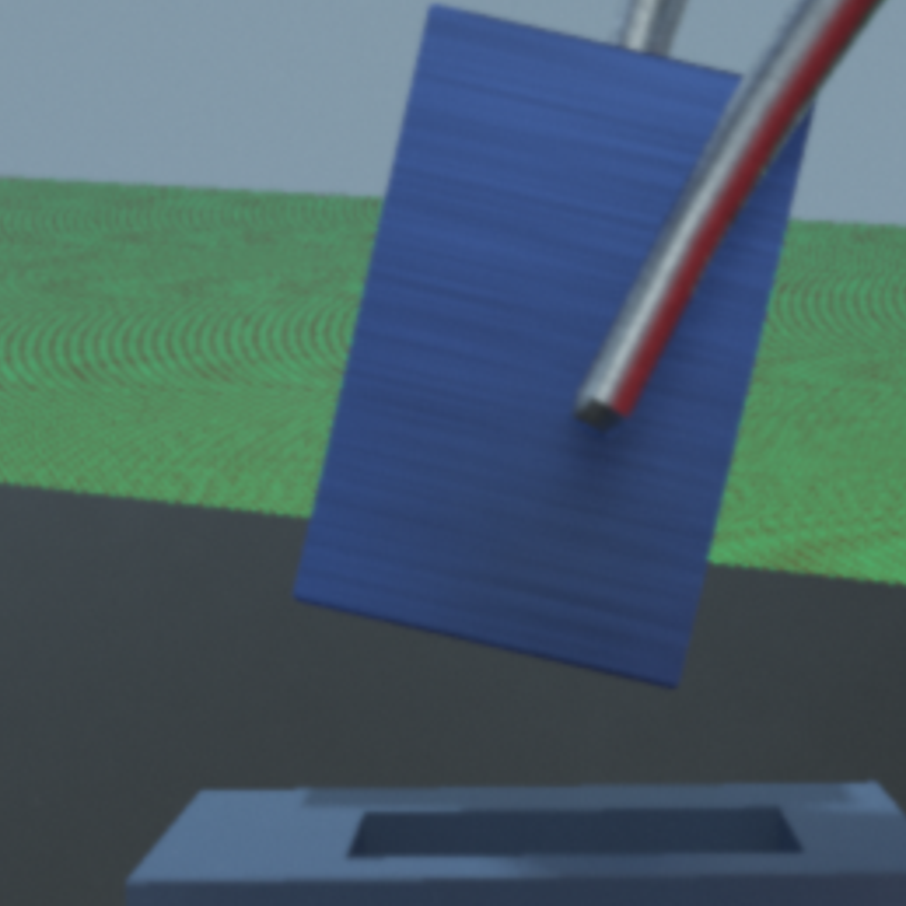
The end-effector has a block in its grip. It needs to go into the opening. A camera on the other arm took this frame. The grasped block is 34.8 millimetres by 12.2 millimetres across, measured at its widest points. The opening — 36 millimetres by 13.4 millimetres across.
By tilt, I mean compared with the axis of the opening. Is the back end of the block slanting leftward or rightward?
It slants rightward.

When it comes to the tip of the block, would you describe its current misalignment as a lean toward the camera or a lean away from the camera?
Toward

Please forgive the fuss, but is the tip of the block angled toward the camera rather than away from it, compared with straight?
Yes

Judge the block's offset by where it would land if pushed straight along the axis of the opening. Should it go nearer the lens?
Yes

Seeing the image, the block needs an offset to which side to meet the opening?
The right

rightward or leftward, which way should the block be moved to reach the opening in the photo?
rightward
